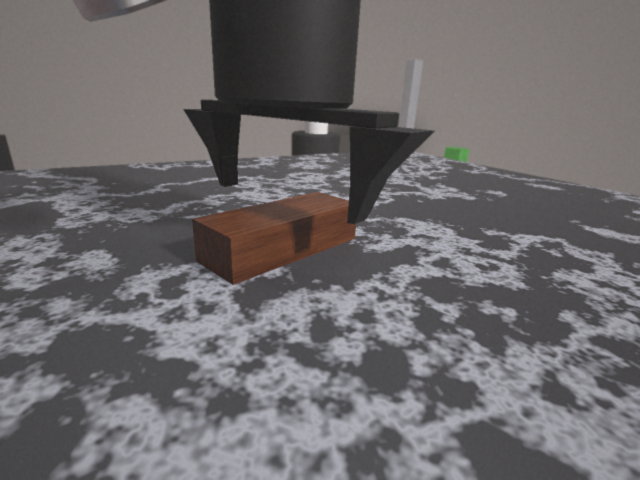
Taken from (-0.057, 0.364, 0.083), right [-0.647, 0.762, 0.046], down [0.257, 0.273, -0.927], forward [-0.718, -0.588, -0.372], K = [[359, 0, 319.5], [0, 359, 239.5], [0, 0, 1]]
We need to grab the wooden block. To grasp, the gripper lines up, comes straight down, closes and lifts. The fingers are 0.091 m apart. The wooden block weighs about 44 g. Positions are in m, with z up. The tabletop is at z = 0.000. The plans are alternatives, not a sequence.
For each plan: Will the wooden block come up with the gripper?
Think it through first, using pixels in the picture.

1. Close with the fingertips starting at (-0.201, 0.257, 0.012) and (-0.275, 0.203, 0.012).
Open fingertips: (336, 239) and (339, 196)
Their height above the table: 0.012 m
Way in: clear.
The fingers overlap it by 0.011 m from their tips.
They meet a corner or a slope.
That's too steep for friction to hold.
Answer: No.

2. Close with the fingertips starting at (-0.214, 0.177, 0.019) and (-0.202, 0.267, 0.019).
Open fingertips: (256, 193) and (353, 231)
Their height above the table: 0.019 m
Way in: clear.
The fingers overlap it by 0.004 m from their tips.
Width at the pads: 0.035 m
Once gripped, the pads press on it about 5° from head-on.
Weight: about 44 g
Center of mass: (283, 229), 0.016 m horizontally from the middle of where it's gripped
The pads can hold that.
Answer: Yes.
